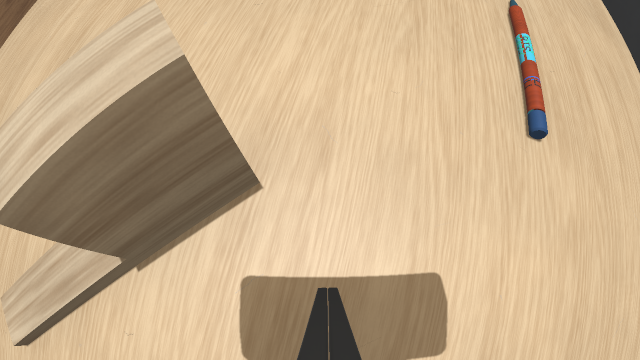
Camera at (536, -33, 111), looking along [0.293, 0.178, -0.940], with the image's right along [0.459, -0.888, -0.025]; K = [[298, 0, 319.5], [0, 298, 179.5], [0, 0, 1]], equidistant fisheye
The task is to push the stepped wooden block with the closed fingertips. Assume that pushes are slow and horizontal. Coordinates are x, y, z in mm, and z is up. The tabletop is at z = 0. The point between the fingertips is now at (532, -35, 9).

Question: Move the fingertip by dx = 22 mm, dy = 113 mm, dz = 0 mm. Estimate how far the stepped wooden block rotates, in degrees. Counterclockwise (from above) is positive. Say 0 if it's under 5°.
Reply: 27

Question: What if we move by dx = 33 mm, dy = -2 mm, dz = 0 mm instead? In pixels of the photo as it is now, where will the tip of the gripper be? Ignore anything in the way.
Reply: (374, 215)

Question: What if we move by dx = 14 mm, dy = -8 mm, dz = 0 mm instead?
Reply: (367, 269)
